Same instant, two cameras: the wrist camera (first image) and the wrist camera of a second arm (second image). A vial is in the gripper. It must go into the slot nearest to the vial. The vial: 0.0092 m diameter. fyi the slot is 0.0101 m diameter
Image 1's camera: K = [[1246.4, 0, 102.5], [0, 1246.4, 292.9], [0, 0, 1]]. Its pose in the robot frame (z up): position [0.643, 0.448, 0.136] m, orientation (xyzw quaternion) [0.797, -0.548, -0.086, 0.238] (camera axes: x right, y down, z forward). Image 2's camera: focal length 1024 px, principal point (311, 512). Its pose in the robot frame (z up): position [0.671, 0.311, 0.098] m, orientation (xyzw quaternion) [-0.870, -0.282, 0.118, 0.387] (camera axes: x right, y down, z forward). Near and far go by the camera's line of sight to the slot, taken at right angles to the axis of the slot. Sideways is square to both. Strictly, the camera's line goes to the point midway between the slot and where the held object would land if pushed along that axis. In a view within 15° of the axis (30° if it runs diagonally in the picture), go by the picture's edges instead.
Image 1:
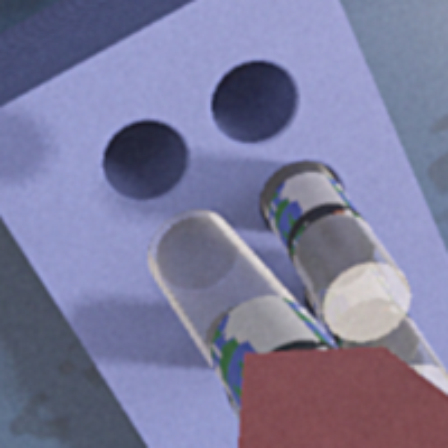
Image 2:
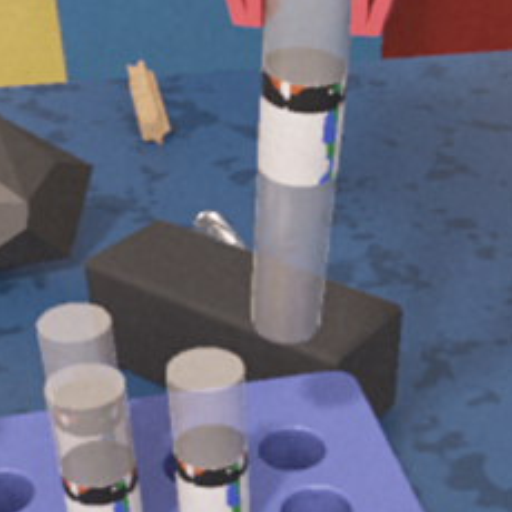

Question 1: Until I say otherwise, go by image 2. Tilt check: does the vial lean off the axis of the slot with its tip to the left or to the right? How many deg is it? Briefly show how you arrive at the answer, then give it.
Tip at (285, 324)
30 mm back along its center line: (301, 108)
If it were straight, that would be at (284, 95)
The difference has a component of 17.4 px to the right
At about 8.91 px/mm, that's 17.4 / 8.91 = 2.0 mm
Its rear end leans asin(2.0 / 30) = 4° that way, so its tip points to the left
=> 4° left
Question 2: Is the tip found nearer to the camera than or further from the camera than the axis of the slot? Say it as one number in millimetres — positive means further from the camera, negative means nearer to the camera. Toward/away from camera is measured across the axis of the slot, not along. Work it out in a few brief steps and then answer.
Image 2: tip at (285, 324), slot at (292, 447)
Image 1: tip at (188, 249), slot at (145, 161)
Let g be the gap along the axis, d the offset away from image 2's camera, and s the offset to the right in image 2
s ≈ -0.9 mm
In image 2 it looks 16.4 mm out along the axis: 0.78 g + 0.62 d = 16.4
In image 1 it looks 0.8 mm across the axis (right is positive): -0.99 d + 0.13 s = 0.8
Solving: g = 21.8 mm, d = -0.9 mm
=> -0.9
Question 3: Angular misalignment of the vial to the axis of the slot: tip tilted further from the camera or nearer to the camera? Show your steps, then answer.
Tip at (285, 324)
30 mm back along its center line: (301, 108)
If it were straight, that would be at (284, 95)
The difference has a component of 10.7 px nearer to the camera
At about 3.35 px/mm, that's 10.7 / 3.35 = 3.2 mm
Its rear end leans asin(3.2 / 30) = 6° that way, so its tip points further from the camera
=> Further
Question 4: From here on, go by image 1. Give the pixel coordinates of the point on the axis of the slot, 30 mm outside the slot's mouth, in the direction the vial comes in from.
(193, 281)
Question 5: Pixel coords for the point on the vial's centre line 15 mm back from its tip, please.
(233, 307)
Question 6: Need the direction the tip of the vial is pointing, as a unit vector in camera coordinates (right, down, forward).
[-0.21, -0.39, 0.90]
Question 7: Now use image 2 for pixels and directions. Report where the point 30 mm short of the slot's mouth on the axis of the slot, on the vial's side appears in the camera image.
(292, 264)
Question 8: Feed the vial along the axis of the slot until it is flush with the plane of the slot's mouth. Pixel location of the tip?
(285, 451)
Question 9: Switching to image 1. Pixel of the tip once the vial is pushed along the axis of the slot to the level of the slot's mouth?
(154, 166)
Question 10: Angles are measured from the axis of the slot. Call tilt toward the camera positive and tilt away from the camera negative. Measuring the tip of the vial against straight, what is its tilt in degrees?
-3°
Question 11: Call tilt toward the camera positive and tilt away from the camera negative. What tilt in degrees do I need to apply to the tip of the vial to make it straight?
+3°
